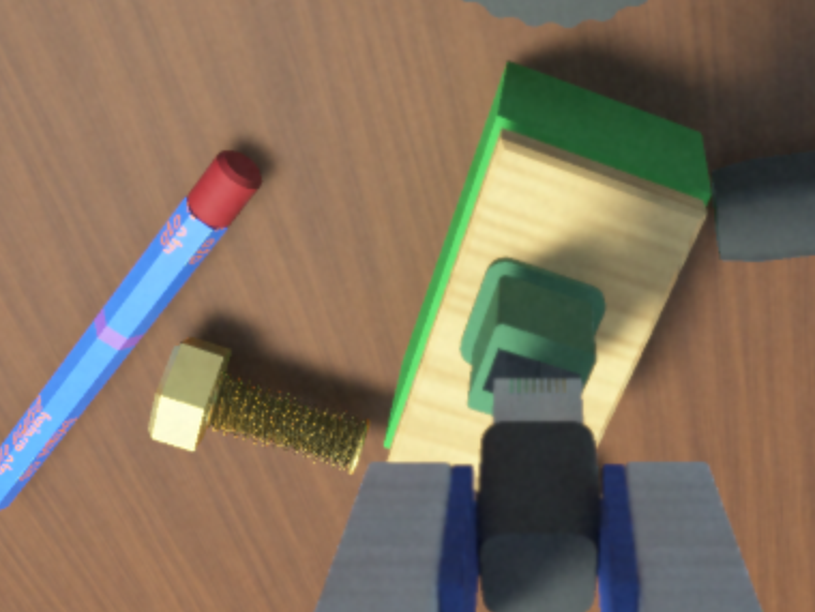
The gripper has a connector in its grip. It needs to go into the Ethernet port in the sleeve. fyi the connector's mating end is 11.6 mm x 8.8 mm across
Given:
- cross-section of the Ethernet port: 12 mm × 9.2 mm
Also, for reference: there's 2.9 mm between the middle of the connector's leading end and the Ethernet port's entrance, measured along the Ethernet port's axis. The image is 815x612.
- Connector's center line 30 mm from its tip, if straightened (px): (538, 535)
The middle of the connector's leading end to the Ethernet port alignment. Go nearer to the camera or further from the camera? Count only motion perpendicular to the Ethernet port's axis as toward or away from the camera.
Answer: Nearer
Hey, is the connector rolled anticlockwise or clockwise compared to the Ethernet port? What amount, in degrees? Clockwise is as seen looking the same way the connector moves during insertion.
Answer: Anticlockwise, 20 deg
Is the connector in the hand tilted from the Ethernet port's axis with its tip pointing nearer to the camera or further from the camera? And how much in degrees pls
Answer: Nearer, 2 deg
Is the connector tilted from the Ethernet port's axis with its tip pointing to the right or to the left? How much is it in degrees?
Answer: 0 deg
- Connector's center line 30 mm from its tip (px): (538, 543)
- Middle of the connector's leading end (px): (537, 398)
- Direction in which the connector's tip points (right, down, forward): [0.00, -0.56, 0.83]
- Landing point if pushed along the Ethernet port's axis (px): (537, 387)
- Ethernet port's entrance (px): (531, 382)
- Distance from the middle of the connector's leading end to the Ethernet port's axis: 1.3 mm
